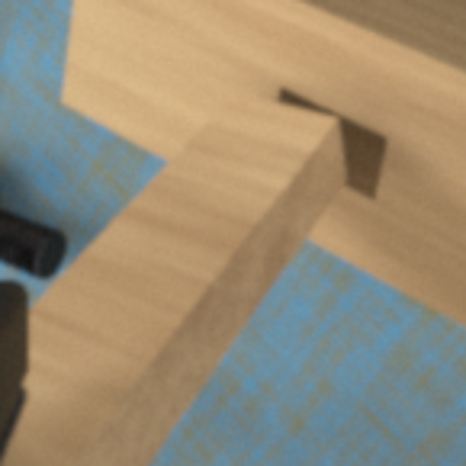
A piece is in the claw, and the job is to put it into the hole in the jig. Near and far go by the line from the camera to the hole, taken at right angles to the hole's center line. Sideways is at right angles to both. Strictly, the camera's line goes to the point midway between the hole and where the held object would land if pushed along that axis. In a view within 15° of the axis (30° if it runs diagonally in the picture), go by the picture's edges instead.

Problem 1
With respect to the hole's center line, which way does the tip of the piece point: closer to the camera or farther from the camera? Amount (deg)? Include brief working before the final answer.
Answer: If it were straight, the piece would be seen about 42° from end-on
It's seen about 49° from end-on
Its back end leans 49 - 42 = 7° farther from the camera, so its tip points closer to the camera
Answer: 7 degrees closer
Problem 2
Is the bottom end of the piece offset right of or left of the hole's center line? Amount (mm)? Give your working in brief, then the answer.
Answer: Tip at (289, 135), hole at (326, 142)
Gap along the axis ≈ 3.2 mm
Pushed straight in, it lands at (300, 123)
Its miss has a component of 31.8 px left
Scale that way ≈ 7.51 px/mm
Offset = 31.8 / 7.51 = 4.2 mm
Answer: 4.2 mm left
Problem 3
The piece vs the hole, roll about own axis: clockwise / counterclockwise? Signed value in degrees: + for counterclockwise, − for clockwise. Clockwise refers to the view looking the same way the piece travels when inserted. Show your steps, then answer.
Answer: Across its tip, its midline runs from (240, 122) to (342, 149)
Matched to the hole, that would run from (239, 110) to (342, 162)
So it's rolled about 14° counterclockwise
Answer: 14
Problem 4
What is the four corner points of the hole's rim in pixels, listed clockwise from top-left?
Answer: (280, 86), (388, 137), (374, 201), (269, 146)
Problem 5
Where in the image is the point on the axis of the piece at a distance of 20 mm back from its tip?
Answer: (206, 237)
